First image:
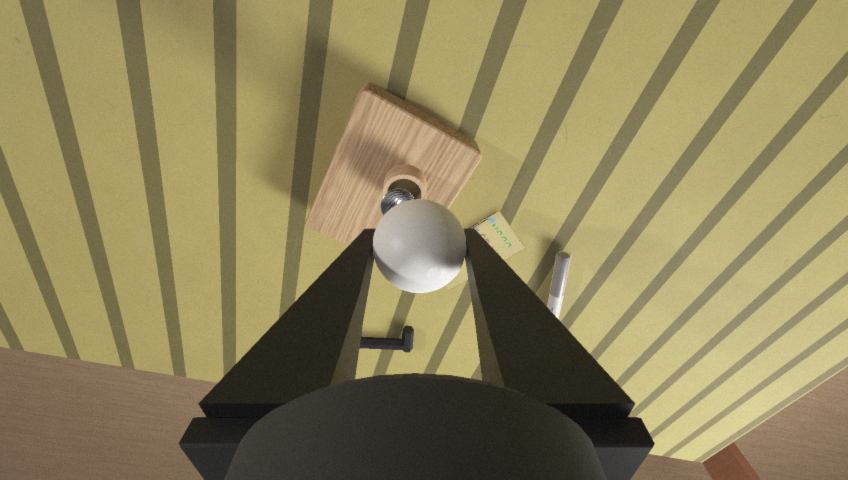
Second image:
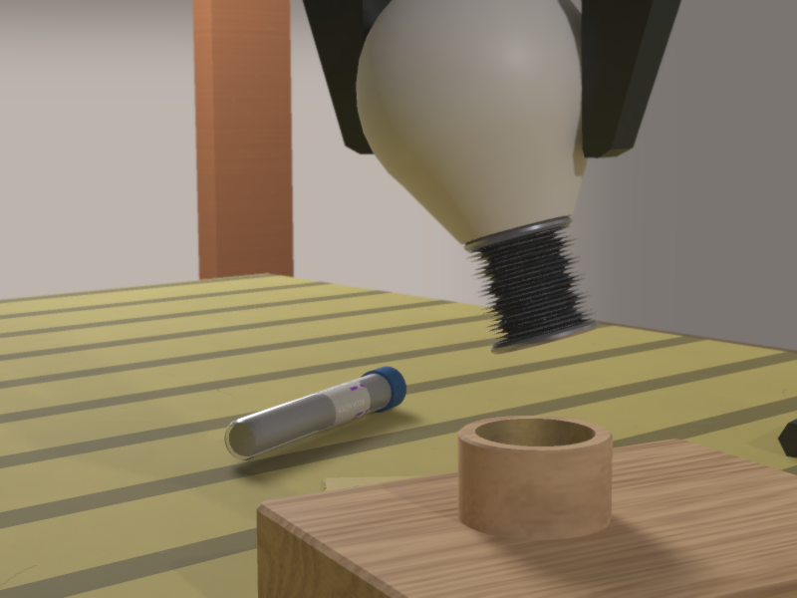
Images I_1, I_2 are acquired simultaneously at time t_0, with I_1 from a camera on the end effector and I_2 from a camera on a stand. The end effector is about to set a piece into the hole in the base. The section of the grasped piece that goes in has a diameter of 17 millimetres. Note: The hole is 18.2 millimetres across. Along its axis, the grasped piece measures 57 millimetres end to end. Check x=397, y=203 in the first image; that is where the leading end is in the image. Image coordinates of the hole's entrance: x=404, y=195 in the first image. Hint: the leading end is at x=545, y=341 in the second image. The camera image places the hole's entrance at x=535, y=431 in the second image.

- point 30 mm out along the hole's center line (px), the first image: x=401, y=224
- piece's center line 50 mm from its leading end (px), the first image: x=428, y=262
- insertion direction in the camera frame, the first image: [0.00, -0.55, 0.83]
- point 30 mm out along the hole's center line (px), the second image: x=537, y=234
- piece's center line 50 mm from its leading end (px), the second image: x=459, y=14
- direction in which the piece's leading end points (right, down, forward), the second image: [0.25, 0.97, -0.01]
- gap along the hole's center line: 14.5 mm
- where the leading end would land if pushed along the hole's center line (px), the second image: x=544, y=437
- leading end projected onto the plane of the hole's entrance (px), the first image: x=398, y=190
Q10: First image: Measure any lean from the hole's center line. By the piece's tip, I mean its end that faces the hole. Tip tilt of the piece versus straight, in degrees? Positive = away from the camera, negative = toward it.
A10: +3°
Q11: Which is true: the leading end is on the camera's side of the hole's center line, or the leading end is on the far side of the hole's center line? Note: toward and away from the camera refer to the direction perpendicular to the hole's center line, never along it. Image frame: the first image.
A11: camera's side
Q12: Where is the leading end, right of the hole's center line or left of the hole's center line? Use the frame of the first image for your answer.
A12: left
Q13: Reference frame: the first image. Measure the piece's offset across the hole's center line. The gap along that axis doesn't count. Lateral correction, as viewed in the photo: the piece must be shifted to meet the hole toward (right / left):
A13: Right
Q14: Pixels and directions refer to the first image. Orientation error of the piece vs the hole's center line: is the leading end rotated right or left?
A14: left
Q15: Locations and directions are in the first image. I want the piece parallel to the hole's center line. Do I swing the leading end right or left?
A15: right
